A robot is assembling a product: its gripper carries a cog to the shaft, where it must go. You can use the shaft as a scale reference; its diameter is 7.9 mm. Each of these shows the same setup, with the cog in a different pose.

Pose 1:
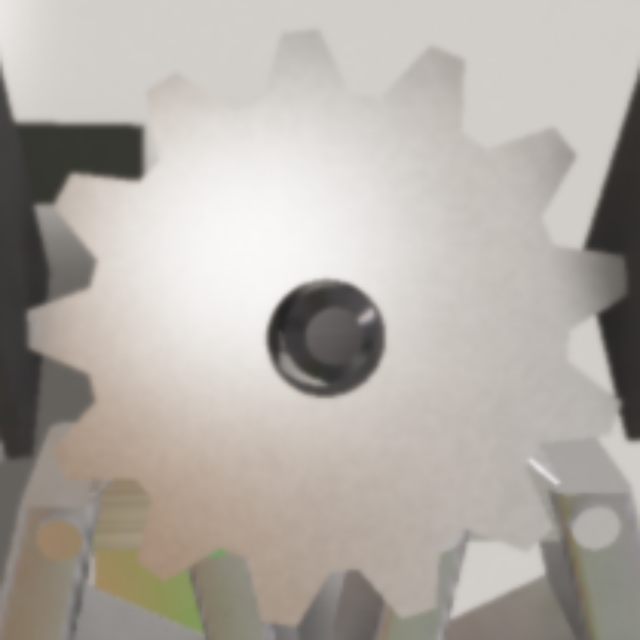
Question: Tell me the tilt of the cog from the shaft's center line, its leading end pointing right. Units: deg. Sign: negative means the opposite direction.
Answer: +1
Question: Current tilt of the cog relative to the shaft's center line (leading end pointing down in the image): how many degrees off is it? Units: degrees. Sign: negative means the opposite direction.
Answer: 0
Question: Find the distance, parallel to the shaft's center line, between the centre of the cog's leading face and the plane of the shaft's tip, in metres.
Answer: Hard to tell when looking along the axis: about 0.000 to 0.009 m. A side view would settle it.

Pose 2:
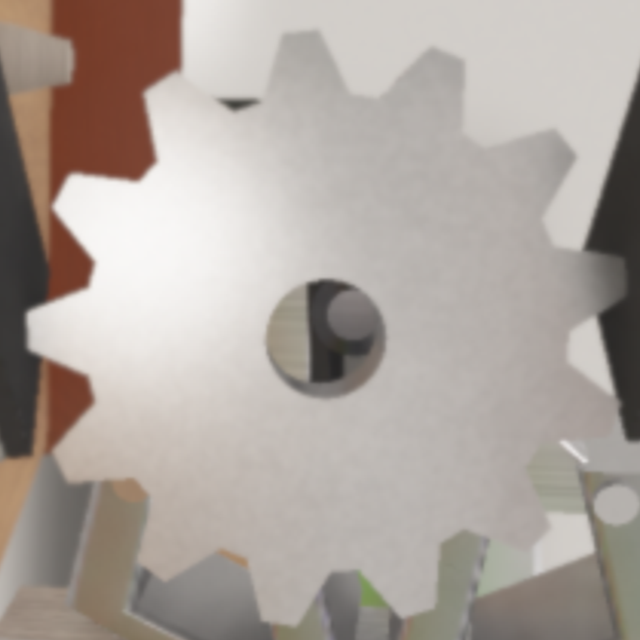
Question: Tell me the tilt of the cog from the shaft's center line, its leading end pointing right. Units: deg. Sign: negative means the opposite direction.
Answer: -9
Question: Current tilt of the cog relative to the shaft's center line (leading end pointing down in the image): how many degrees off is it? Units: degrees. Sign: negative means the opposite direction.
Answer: 0
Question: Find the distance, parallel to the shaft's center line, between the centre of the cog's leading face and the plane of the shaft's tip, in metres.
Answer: Hard to tell when looking along the axis: about 0.011 to 0.023 m. A side view would settle it.

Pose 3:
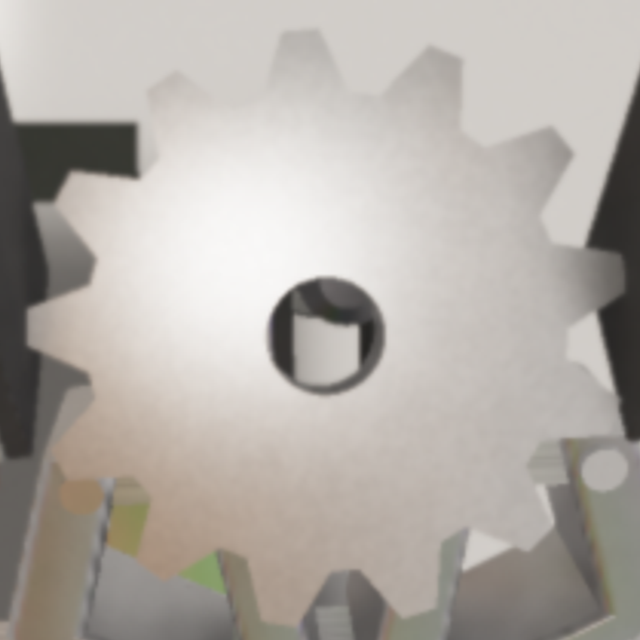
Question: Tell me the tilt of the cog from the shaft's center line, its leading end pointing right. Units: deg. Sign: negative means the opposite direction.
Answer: 0
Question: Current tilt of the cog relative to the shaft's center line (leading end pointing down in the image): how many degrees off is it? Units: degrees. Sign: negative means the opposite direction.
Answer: +2
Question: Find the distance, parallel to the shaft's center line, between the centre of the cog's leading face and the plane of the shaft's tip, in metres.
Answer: Hard to tell when looking along the axis: about 0.001 to 0.012 m. A side view would settle it.

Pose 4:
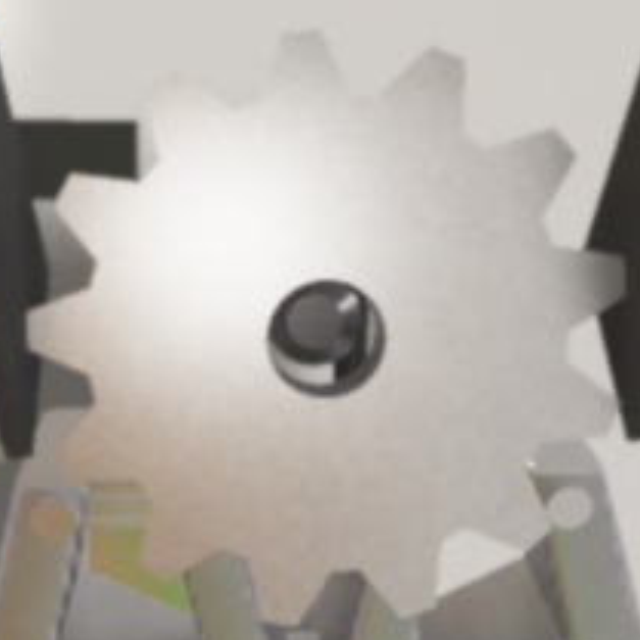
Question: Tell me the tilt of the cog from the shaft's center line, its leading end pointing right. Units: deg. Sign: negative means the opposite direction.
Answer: 0
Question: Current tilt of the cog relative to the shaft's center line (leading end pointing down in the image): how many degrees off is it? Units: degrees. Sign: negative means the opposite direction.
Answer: 0
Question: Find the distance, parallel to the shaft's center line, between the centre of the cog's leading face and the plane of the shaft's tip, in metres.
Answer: Hard to tell when looking along the axis: about 0.002 to 0.013 m. A side view would settle it.

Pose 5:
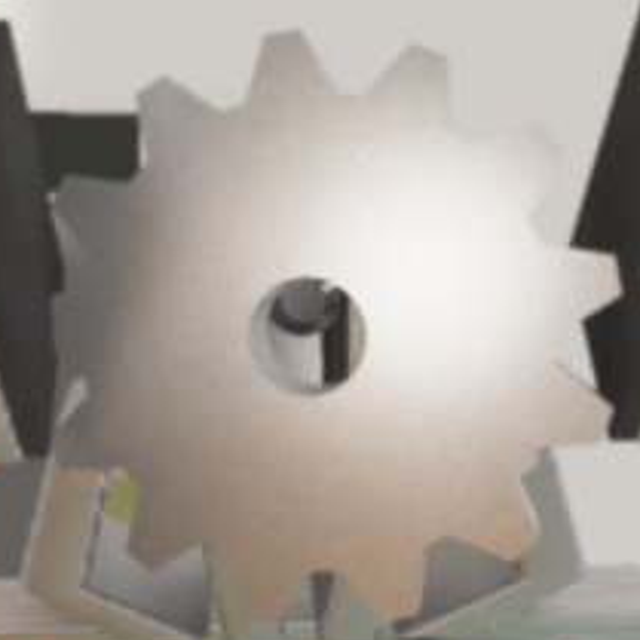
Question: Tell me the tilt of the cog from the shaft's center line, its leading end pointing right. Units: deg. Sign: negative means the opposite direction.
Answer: +11
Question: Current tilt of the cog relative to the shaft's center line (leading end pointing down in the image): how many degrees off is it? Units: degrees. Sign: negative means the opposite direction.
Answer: +2
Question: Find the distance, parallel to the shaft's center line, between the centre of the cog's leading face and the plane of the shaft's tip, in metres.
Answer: Hard to tell when looking along the axis: about 0.025 to 0.038 m. A side view would settle it.

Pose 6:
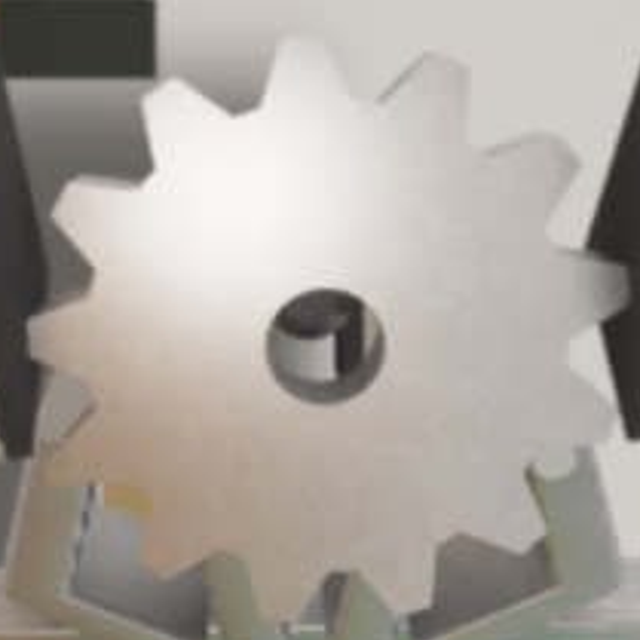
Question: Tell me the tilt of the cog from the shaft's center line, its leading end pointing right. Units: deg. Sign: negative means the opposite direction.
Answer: 0
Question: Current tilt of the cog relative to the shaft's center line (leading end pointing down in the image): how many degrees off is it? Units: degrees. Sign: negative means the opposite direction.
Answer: 0
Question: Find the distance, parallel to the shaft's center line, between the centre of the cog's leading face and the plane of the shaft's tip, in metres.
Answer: Hard to tell when looking along the axis: about 0.008 to 0.020 m. A side view would settle it.

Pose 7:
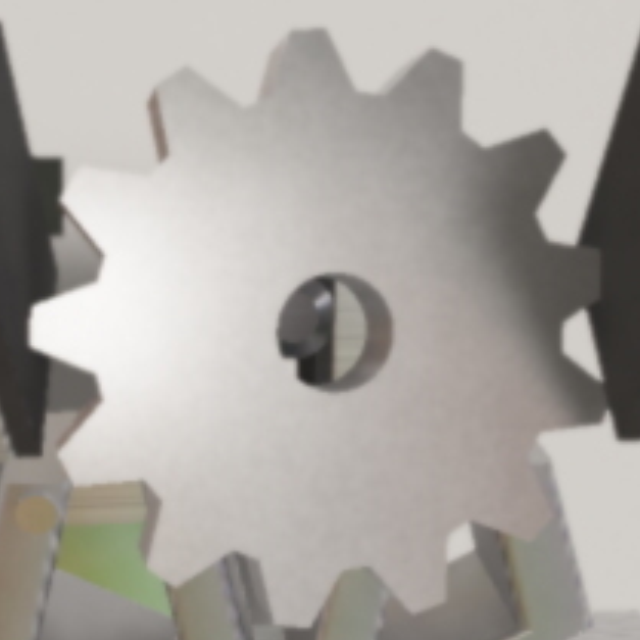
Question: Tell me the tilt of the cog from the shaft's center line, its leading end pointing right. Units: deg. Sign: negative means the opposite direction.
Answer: -6
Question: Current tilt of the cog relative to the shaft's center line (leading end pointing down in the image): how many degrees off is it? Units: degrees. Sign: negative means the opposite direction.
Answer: +3
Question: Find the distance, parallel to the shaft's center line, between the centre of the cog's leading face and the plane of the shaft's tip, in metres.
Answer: Hard to tell when looking along the axis: about 0.010 to 0.022 m. A side view would settle it.

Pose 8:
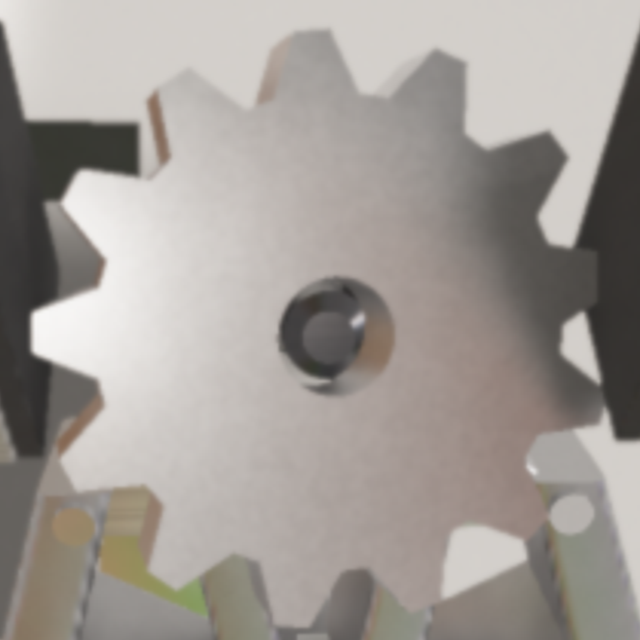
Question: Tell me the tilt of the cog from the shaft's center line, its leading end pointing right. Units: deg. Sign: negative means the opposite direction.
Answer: -11
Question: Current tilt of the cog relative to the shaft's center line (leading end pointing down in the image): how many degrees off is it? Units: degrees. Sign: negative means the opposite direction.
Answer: +1
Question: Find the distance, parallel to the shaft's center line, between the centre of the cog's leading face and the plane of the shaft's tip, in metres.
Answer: Hard to tell when looking along the axis: about 0.007 to 0.018 m. A side view would settle it.
